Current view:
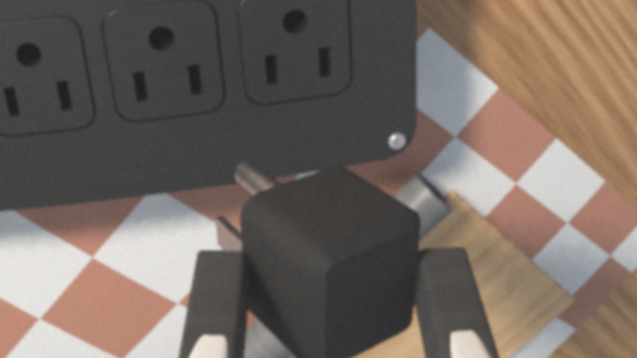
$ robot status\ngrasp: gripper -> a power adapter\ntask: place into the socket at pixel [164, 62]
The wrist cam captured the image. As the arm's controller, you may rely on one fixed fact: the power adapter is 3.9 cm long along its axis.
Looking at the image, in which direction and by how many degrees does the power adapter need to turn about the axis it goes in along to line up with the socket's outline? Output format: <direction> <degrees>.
counterclockwise 4
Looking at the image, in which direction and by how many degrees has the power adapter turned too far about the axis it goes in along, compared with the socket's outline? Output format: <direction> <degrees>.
clockwise 4
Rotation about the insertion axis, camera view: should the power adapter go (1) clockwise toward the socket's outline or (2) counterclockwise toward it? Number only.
2
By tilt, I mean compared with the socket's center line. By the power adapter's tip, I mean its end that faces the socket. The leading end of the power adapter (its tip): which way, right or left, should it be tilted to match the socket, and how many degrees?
Right, 22°
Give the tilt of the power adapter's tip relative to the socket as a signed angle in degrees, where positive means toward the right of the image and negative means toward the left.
-22°
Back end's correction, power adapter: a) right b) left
b
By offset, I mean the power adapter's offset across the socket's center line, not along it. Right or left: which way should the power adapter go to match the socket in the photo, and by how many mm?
Left, 12 mm
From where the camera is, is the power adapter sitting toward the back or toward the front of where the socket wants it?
back
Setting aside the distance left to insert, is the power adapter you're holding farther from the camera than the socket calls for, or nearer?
Farther
